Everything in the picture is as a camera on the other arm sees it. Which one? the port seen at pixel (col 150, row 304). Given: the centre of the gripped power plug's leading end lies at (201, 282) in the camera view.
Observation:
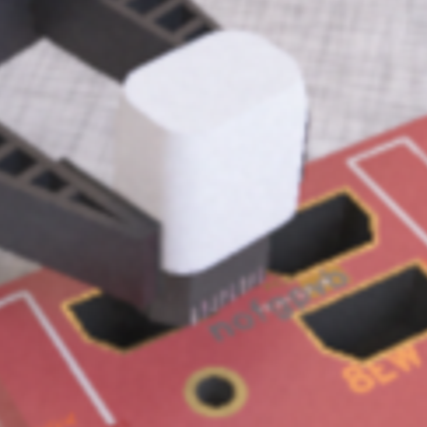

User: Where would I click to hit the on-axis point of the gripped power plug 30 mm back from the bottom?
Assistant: (209, 134)
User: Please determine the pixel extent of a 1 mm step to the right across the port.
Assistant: 6.5
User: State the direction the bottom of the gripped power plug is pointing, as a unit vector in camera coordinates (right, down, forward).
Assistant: [-0.02, 0.72, 0.70]
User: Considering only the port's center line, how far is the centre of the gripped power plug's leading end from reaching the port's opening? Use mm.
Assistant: 0 mm
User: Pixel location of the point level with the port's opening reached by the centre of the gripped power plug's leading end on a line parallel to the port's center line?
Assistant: (201, 284)
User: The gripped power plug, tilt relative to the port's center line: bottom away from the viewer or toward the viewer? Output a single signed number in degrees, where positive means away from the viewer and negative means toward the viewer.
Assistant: -1
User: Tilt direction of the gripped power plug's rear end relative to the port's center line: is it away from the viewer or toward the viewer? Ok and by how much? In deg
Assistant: away, 1°
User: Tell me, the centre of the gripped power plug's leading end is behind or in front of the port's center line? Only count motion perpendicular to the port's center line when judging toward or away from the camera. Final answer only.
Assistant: behind
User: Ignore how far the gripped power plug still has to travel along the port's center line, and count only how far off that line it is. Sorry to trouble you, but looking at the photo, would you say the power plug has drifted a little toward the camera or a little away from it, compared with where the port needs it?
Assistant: away
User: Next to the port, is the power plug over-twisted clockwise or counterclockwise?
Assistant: counterclockwise
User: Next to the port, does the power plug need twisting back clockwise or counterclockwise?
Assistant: clockwise
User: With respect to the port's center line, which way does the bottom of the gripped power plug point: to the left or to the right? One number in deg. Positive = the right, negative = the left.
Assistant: -1
